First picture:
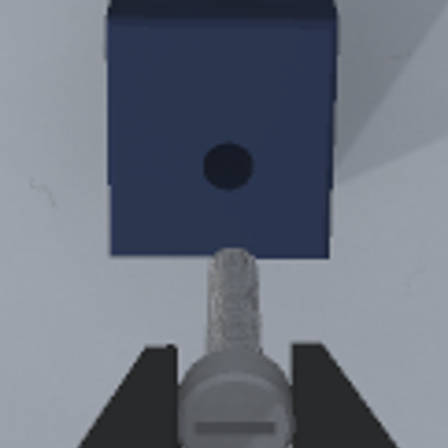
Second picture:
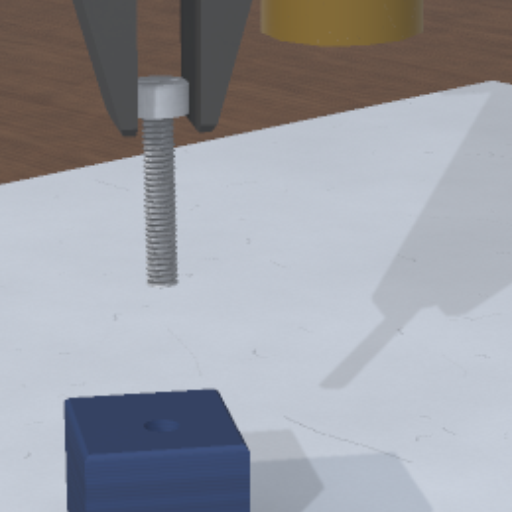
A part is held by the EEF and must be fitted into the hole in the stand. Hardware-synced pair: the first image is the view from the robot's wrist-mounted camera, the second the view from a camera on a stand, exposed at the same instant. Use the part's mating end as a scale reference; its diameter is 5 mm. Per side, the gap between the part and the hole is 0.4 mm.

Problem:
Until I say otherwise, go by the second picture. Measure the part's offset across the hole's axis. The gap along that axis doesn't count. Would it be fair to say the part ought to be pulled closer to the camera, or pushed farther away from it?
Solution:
pushed
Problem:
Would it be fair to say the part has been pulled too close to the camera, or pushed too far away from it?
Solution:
pulled
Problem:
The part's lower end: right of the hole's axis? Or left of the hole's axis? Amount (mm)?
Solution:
0.5 mm right
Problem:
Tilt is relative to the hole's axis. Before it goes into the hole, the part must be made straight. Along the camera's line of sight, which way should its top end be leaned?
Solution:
Toward the camera
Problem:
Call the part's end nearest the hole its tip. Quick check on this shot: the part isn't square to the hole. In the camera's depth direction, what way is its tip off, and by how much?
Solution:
Toward the camera, 2°
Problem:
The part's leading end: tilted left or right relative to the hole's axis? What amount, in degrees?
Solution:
0°
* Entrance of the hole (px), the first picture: [228, 166]
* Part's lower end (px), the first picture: [232, 269]
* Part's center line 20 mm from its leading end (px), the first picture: [234, 362]
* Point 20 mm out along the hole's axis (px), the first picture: [229, 243]
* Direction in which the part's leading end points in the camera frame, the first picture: [-0.01, -0.33, 0.94]
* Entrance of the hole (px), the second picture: [161, 425]
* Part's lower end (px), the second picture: [162, 284]
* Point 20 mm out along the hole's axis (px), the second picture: [159, 302]
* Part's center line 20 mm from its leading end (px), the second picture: [158, 155]
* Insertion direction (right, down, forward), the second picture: [0.02, 0.95, 0.31]
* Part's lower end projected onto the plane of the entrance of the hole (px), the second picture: [164, 428]
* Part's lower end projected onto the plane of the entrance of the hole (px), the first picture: [230, 177]
